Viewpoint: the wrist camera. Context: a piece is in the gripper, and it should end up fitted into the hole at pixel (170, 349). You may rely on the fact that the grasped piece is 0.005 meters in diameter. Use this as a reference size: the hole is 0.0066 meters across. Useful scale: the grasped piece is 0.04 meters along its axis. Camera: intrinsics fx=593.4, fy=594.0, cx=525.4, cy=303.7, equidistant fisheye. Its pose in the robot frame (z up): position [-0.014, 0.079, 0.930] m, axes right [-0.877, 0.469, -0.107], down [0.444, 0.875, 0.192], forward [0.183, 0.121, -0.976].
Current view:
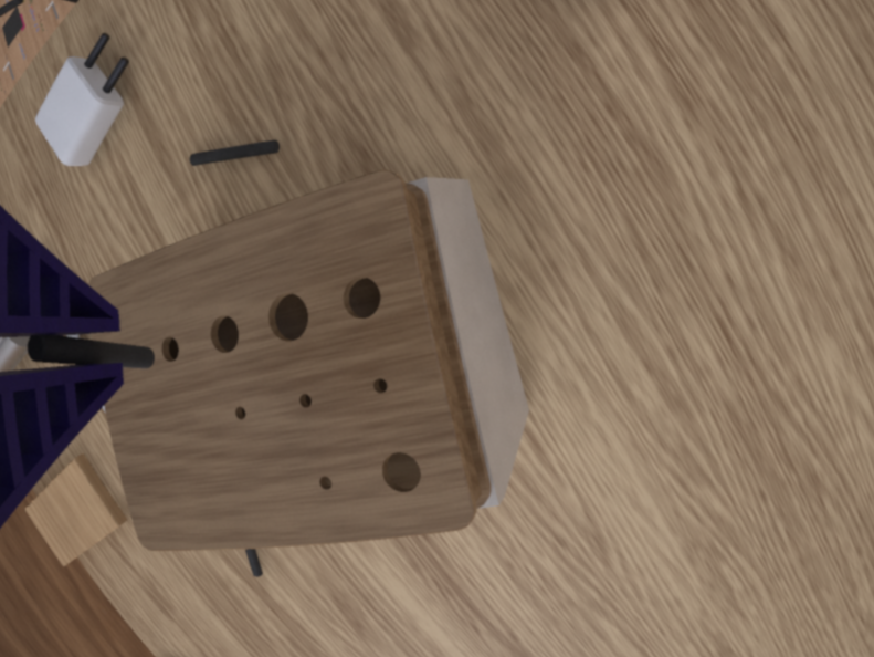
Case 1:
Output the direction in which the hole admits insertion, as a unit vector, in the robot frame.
[0.05, 0.20, -0.98]
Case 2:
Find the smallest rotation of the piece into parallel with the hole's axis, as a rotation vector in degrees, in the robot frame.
[0, 15, 3]
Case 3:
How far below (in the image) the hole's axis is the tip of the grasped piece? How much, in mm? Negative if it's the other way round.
2
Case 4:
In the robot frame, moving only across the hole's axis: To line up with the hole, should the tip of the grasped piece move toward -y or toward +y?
-y
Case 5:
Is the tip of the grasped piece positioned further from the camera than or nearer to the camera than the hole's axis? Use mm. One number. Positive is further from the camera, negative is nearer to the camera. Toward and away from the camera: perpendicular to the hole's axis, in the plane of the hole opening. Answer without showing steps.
-11
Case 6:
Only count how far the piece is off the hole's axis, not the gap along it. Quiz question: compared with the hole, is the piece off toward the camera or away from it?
Toward it
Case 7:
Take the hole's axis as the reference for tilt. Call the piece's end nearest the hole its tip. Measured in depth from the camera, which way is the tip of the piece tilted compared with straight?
Away from the camera
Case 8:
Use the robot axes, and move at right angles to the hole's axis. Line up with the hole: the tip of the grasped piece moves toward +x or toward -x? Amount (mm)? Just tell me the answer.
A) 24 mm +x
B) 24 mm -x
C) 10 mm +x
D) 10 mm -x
C
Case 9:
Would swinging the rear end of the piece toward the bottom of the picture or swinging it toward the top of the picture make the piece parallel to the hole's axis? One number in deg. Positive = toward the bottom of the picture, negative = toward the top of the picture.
5
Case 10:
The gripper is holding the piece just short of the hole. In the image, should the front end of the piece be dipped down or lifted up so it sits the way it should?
up
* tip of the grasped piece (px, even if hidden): (146, 357)
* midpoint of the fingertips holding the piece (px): (95, 348)
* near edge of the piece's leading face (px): (154, 357)
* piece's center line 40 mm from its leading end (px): (35, 347)
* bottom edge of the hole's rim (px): (171, 361)
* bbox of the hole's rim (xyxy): [161, 336, 178, 361]
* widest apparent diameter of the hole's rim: 25 px
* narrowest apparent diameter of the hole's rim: 17 px
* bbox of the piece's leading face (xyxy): [139, 349, 154, 366]
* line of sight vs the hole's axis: 43 degrees
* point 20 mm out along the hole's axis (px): (116, 353)
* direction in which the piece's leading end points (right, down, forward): [-0.09, 0.12, 0.99]
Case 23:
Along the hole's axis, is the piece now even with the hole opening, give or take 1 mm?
no
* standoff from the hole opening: 20 mm
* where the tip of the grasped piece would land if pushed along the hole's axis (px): (200, 352)
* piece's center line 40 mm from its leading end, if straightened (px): (3, 370)
